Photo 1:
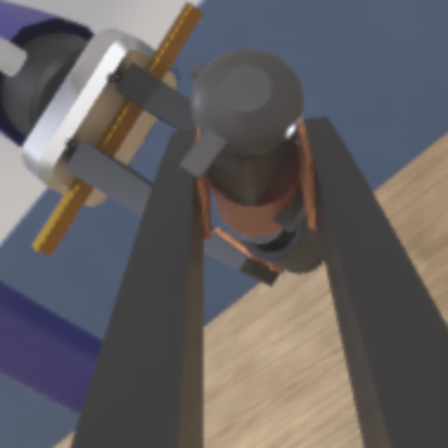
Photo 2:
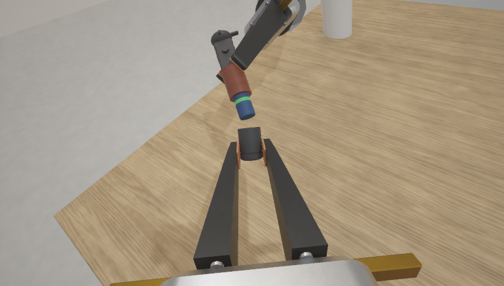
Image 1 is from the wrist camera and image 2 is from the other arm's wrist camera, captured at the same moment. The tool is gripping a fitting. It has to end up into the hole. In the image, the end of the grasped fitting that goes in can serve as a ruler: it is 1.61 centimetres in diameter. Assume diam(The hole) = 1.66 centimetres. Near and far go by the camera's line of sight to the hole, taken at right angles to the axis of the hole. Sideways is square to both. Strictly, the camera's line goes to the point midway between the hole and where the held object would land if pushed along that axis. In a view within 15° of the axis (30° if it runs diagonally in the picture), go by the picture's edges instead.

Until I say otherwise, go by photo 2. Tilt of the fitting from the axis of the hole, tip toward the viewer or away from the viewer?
toward
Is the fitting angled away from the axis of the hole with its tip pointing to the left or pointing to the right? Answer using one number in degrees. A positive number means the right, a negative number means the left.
+13
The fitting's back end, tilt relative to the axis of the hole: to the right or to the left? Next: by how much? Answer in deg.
left, 13°
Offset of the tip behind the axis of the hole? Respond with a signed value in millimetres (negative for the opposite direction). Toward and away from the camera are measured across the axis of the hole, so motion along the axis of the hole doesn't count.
+0.1
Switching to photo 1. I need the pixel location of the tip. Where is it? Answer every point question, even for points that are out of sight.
[259, 218]
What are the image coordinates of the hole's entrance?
[271, 224]
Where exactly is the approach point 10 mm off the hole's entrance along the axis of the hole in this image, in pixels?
[259, 218]
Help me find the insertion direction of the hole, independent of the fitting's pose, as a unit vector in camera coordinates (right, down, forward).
[0.38, 0.32, 0.87]
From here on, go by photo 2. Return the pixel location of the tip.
[247, 117]
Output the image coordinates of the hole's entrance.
[248, 127]
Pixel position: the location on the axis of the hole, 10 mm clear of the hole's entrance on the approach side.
[247, 117]
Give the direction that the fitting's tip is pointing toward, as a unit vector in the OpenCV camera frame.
[0.32, 0.94, -0.15]
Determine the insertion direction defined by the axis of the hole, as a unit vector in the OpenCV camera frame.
[0.09, 0.99, 0.10]
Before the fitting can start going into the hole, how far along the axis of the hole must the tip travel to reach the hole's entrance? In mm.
10.6 mm
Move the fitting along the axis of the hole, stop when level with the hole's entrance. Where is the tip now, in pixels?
[248, 127]
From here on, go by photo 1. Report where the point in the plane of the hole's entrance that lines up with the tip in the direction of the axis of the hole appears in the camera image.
[271, 225]
